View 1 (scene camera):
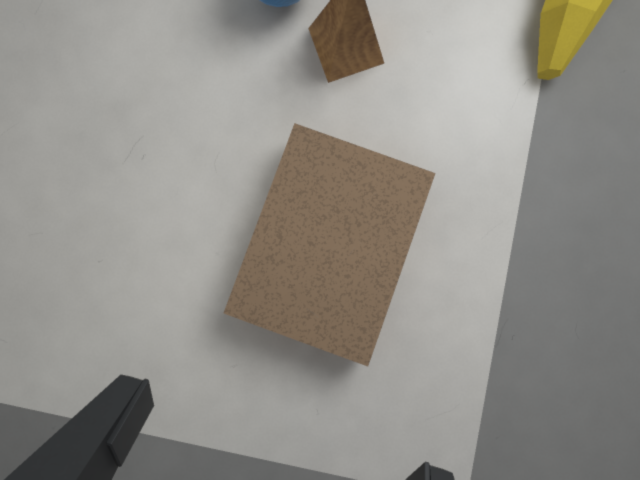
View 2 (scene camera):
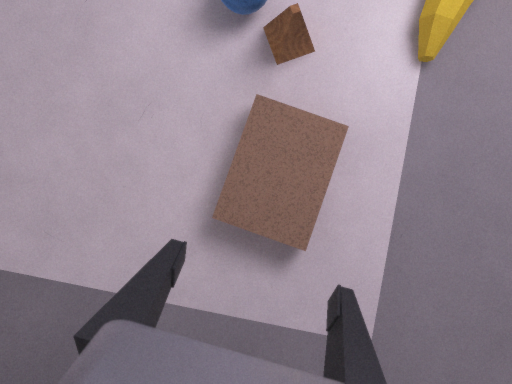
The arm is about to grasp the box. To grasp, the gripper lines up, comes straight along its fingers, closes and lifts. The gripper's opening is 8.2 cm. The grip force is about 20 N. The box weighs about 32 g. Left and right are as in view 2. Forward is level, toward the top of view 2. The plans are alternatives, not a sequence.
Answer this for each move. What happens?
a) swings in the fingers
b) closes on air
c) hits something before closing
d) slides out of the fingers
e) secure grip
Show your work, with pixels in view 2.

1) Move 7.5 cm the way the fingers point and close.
Open fingertips: [221, 168] and [336, 200]
Their height above the table: 2.1 cm
Way in: clear.
The fingers overlap it by 0.8 cm from their tips.
Width at the pads: 6.8 cm
Once gripped, the pads press on it head-on.
Weight: about 32 g
Center of mass: [279, 173]
The pads can hold that.
Answer: e

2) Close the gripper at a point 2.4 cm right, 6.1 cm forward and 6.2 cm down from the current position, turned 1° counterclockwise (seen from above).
Open fingertips: [236, 157] and [347, 186]
Their height above the table: 1.1 cm
Way in: a finger hits the box at [227, 183].
Answer: c

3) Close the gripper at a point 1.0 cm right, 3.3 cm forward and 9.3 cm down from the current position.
Open fingertips: [221, 196] and [321, 224]
Their height above the table: -1.9 cm
Way in: a finger hits the table at [206, 234].
Answer: c

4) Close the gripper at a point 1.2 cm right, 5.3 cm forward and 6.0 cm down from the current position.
Open fingertips: [220, 166] and [331, 197]
Their height above the table: 1.3 cm
Way in: clear.
The fingers overlap it by 1.8 cm from their tips.
Width at the pads: 6.9 cm
Once gripped, the pads press on it head-on.
Weight: about 32 g
Center of mass: [279, 173]
The pads can hold that.
Answer: e

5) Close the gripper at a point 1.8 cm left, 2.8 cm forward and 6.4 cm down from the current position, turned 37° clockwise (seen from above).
Open fingertips: [198, 172] and [268, 264]
Their height above the table: 1.0 cm
Way in: clear.
The fingers overlap it by 1.4 cm from their tips.
They meet a corner or a slope.
That's too steep for friction to hold.
Answer: d
